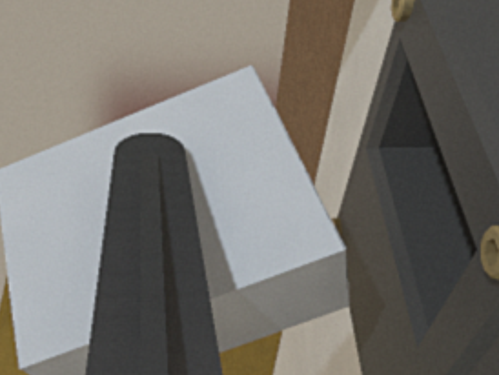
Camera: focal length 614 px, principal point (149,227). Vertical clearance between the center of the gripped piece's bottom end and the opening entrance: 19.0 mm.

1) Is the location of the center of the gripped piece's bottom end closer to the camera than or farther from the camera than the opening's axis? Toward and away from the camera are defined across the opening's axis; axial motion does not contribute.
farther

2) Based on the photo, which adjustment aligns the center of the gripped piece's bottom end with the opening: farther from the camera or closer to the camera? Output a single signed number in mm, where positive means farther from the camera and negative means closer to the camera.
-3

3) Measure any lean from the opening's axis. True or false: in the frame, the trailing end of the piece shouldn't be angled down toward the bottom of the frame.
True

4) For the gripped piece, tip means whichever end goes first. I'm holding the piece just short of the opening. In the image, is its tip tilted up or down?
Up

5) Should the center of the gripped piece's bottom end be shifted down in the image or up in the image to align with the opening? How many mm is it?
down, 1 mm

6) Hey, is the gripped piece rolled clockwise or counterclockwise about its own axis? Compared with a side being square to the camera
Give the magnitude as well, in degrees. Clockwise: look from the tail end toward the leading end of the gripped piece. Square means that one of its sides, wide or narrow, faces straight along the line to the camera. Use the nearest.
counterclockwise, 33°

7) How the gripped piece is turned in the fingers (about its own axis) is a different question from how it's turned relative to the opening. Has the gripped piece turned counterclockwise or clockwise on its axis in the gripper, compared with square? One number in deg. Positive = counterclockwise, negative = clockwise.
-16

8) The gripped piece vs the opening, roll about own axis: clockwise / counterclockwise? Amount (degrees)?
clockwise, 6°

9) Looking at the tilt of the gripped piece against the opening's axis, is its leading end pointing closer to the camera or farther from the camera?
closer

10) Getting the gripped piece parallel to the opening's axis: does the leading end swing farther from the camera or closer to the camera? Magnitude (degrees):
farther, 2°
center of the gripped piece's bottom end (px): (300,182)
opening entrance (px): (408,186)
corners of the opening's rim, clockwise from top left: (399,52), (468,246), (417,332), (369,148)
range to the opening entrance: 12.3 cm
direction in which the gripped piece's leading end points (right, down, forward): [0.93, -0.36, -0.12]
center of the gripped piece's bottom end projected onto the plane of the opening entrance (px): (402,181)
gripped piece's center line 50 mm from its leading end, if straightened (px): (43,184)
